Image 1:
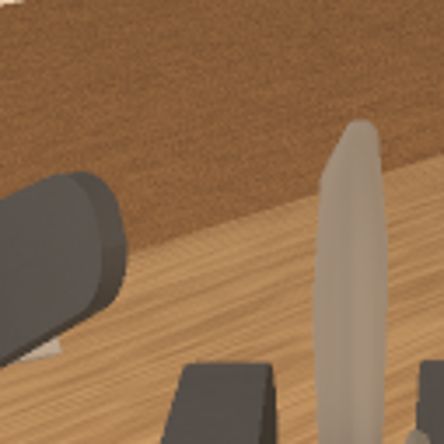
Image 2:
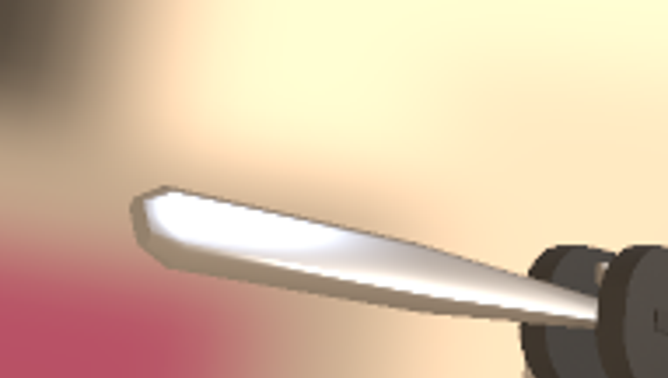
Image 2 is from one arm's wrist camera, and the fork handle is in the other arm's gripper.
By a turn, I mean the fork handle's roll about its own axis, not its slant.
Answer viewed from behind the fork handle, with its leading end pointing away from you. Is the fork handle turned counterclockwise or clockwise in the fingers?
clockwise
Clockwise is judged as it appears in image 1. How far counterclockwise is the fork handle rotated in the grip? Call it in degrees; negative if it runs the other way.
-27.5
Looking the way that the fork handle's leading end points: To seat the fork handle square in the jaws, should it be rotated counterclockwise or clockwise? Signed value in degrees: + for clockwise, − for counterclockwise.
-27.5
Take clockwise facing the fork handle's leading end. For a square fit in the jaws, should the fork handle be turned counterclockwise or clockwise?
clockwise
